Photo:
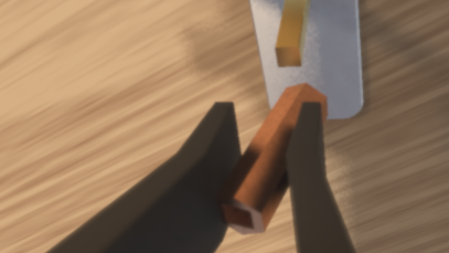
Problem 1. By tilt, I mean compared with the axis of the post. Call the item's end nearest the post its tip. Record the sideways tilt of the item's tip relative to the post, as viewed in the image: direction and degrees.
Right, 17°

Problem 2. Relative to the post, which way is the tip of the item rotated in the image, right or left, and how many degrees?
Right, 17 degrees

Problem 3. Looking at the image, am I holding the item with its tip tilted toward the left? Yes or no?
No

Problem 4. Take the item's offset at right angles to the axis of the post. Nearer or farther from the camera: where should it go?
nearer

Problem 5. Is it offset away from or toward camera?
Away

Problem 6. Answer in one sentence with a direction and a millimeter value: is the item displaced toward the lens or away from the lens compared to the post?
It is displaced 8.4 mm away from the lens.

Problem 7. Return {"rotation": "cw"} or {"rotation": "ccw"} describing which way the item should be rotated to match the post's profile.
{"rotation": "ccw"}

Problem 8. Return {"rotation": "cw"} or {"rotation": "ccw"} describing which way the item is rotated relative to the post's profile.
{"rotation": "cw"}

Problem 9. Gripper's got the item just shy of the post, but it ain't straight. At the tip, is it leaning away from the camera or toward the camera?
Toward

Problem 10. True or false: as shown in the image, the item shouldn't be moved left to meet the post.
False

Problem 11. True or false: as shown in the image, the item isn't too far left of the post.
True
